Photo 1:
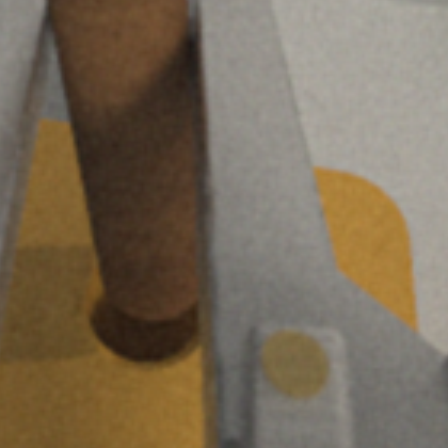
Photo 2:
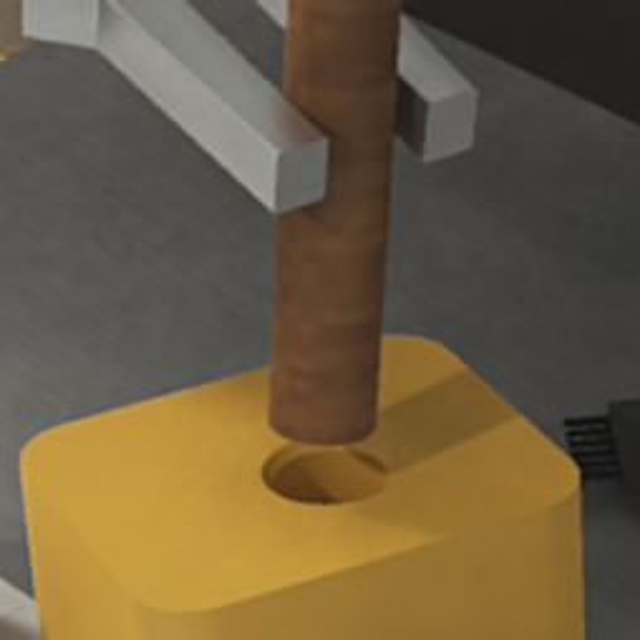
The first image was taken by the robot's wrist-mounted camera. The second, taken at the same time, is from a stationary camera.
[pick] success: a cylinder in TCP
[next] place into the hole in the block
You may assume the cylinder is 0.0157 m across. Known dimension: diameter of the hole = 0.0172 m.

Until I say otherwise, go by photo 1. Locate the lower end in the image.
(154, 262)
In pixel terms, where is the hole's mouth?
(144, 294)
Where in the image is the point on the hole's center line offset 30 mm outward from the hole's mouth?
(156, 166)
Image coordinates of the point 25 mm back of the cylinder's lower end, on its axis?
(139, 152)
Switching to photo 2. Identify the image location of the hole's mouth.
(331, 469)
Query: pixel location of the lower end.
(322, 422)
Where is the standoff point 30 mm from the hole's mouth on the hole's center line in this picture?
(318, 285)
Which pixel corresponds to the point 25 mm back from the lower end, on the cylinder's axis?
(330, 262)
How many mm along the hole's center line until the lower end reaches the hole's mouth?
8.1 mm
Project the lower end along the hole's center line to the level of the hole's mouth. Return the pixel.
(325, 471)
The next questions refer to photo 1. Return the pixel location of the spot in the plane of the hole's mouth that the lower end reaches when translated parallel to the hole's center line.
(151, 294)
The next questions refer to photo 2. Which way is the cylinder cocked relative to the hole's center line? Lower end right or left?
left
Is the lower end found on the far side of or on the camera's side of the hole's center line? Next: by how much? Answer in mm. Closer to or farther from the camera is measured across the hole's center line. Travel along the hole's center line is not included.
0.6 mm to the camera's side
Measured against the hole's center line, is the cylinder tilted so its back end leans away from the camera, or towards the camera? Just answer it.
away
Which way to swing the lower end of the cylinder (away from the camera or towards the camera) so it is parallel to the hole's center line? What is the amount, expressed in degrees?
4 degrees away
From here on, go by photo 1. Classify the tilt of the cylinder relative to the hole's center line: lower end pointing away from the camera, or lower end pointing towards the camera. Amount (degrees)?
1 degree away
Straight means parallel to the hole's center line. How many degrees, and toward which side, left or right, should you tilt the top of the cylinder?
8 degrees, right
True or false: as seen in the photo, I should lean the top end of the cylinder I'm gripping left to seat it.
False
